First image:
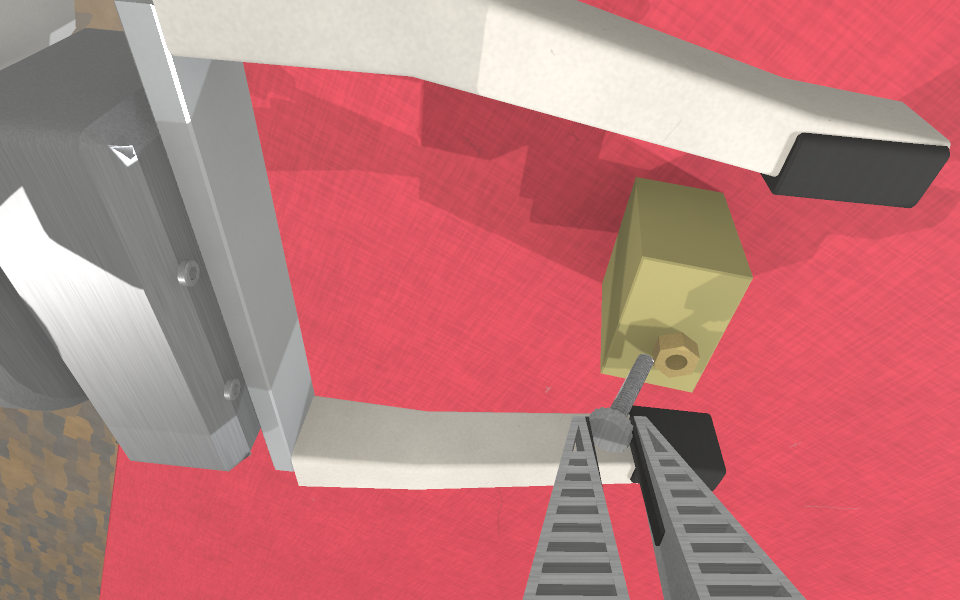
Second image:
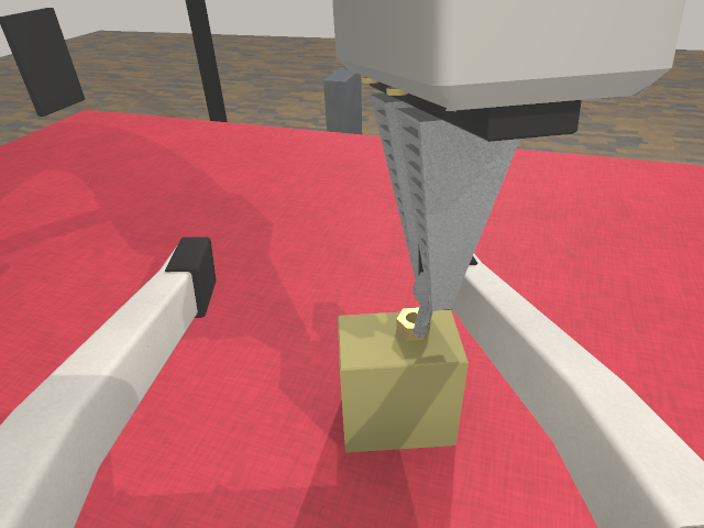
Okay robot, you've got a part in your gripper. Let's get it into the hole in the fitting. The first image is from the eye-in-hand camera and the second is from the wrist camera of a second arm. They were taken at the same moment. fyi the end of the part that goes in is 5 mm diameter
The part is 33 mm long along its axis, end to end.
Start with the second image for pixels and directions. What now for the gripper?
Tilt the part's tail end 5.8° left and 19.7° to the far side, pivoting on its tip. Shift the part 2.4 mm left and 8.6 mm to the far side. Then push it straight in.
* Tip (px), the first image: [645, 359]
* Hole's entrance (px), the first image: [676, 362]
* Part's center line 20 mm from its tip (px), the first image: [622, 403]
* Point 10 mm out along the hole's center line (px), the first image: [679, 387]
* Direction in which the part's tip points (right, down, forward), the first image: [0.52, -0.52, 0.68]
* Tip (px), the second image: [419, 331]
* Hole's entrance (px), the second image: [413, 317]
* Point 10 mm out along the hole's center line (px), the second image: [414, 297]
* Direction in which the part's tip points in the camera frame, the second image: [-0.02, 0.56, 0.83]
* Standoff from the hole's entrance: 0.9 mm
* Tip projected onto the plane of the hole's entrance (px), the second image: [419, 333]
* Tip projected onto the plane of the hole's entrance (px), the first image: [645, 357]
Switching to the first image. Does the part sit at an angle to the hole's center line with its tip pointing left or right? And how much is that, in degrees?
19.7° right
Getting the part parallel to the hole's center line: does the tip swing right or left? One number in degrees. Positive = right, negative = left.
-19.7
